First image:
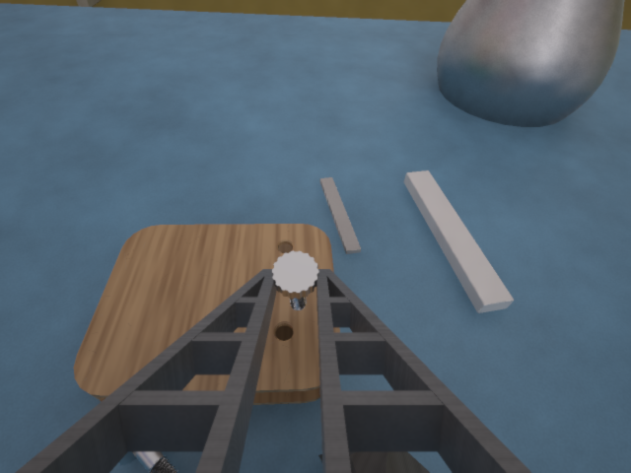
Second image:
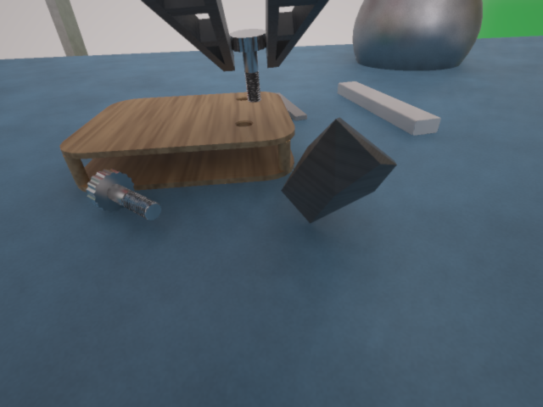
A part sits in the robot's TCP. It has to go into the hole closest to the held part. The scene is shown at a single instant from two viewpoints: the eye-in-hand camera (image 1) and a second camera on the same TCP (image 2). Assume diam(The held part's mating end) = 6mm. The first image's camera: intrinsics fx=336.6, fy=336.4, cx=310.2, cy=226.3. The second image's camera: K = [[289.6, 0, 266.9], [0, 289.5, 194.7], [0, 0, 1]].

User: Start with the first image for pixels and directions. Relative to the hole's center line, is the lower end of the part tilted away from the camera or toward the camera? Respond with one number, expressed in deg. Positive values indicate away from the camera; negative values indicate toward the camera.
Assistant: +7
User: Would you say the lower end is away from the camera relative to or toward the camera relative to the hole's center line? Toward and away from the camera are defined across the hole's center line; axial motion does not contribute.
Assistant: Away
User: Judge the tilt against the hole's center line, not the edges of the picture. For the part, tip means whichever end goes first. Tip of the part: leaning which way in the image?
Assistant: Right
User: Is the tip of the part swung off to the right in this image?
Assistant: Yes.
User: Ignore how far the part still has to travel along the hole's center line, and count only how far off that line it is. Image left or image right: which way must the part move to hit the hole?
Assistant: Image left
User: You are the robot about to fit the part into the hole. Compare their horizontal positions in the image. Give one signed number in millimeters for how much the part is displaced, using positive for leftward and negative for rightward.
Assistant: -5.4 mm
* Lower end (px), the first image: (298, 303)
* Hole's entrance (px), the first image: (284, 331)
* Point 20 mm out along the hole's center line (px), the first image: (282, 304)
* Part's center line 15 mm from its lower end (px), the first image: (296, 286)
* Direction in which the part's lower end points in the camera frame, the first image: [0.00, 0.56, 0.83]
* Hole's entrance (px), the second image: (244, 123)
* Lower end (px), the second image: (254, 100)
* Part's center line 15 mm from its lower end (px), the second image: (250, 64)
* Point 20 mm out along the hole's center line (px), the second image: (240, 74)
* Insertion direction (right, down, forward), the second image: [0.04, 0.84, 0.55]
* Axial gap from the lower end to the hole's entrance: 7.7 mm
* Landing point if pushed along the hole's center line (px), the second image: (255, 117)
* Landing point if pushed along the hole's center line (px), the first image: (298, 313)
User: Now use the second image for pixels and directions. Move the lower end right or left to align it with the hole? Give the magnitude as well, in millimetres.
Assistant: 5.2 mm left
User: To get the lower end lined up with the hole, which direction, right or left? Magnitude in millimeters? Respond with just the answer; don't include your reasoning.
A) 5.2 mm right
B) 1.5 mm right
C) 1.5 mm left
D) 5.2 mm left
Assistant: D
